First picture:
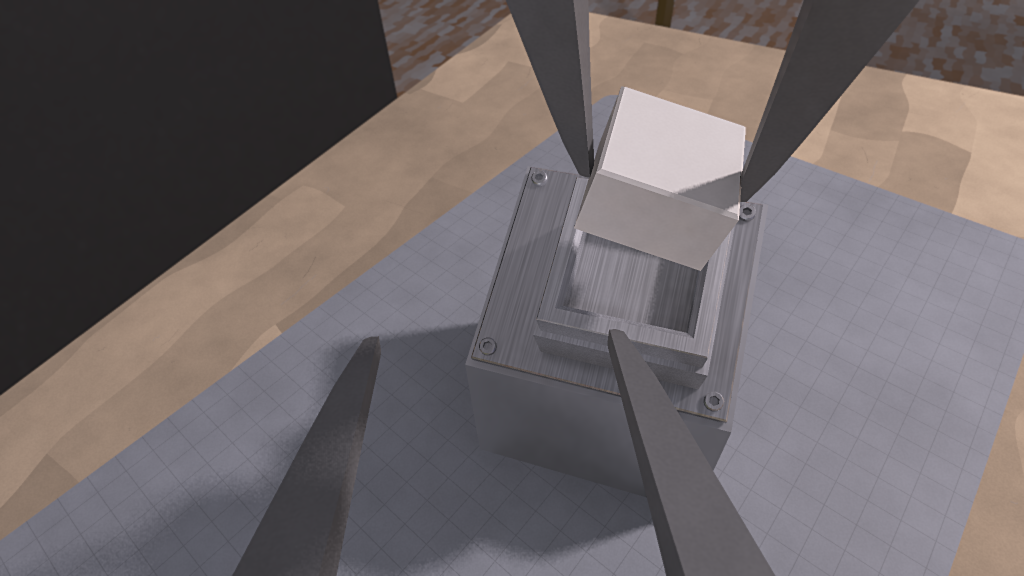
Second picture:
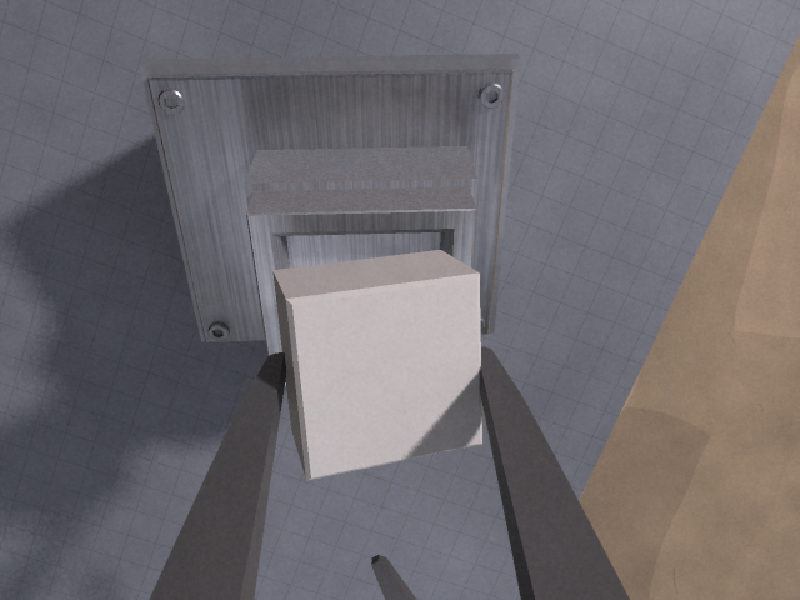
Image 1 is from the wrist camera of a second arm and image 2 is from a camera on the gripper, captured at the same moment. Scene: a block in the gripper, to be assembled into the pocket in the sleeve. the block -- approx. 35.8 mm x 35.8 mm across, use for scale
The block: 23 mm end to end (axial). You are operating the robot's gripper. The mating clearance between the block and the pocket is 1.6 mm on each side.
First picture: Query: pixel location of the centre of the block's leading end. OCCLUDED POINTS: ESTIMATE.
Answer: (645, 205)
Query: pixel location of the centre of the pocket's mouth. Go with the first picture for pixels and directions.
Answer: (637, 260)
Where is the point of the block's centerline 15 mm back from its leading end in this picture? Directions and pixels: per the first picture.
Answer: (665, 168)
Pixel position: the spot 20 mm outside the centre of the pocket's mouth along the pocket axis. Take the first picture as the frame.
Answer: (639, 232)
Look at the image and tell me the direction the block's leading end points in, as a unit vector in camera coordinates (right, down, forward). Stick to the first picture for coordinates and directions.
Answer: [-0.17, 0.55, 0.82]
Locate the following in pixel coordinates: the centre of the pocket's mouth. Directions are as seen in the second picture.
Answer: (365, 306)
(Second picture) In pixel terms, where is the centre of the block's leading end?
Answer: (364, 338)
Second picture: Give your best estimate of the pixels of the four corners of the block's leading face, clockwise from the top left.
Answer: (277, 273), (435, 253), (441, 396), (294, 423)
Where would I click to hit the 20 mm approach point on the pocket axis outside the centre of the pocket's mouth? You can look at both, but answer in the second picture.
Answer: (365, 356)
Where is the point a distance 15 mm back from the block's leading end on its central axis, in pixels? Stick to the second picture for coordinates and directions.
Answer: (382, 363)
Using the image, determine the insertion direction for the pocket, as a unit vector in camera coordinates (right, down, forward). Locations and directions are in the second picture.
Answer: [-0.04, -0.57, 0.82]
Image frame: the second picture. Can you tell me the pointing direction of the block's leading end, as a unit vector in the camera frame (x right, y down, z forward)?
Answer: [-0.28, -0.27, 0.92]
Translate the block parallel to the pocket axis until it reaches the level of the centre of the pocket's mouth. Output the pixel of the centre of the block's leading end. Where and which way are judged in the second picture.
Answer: (364, 281)
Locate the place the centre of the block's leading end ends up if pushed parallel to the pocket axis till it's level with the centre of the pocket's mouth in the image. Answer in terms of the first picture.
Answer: (641, 240)
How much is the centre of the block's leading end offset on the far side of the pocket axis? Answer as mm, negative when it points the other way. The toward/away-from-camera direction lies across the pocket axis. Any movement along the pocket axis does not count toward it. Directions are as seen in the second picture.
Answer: -7.3
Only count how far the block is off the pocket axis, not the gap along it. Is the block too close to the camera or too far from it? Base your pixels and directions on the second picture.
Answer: Too close
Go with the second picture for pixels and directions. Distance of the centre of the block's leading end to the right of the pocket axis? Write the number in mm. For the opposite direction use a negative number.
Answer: -0.2
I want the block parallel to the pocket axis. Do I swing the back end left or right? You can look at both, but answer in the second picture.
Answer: left
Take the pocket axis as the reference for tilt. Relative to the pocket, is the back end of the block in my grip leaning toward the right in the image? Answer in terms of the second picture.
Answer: Yes
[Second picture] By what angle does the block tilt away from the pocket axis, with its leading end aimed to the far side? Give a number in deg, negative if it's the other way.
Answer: 18
